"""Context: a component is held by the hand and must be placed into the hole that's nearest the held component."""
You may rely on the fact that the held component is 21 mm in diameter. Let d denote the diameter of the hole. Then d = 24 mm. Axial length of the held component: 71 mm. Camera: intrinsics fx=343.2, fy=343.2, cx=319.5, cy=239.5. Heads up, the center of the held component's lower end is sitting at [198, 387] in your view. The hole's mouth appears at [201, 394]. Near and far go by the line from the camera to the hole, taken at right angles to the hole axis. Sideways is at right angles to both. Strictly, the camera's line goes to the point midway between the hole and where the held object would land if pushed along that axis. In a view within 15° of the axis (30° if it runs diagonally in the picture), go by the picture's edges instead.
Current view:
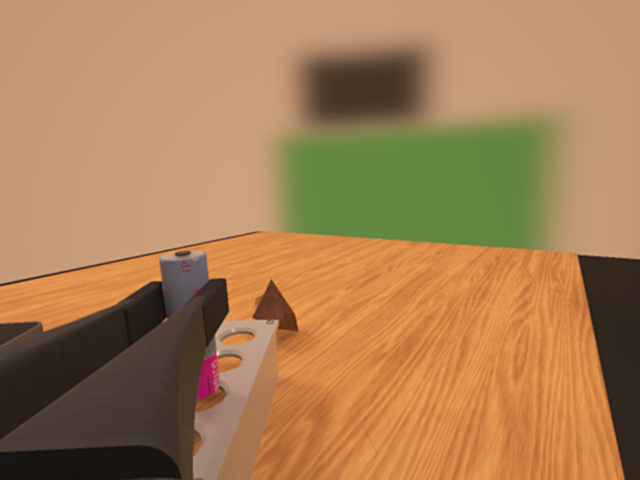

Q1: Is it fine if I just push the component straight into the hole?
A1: Yes. It's lined up and straight, so guide it straight in.
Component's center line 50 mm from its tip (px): [187, 294]
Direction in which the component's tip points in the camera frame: [0.04, 0.98, 0.19]
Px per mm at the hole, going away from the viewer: 1.1
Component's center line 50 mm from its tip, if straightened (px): [188, 294]
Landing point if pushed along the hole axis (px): [199, 395]
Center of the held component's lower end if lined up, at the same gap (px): [200, 386]
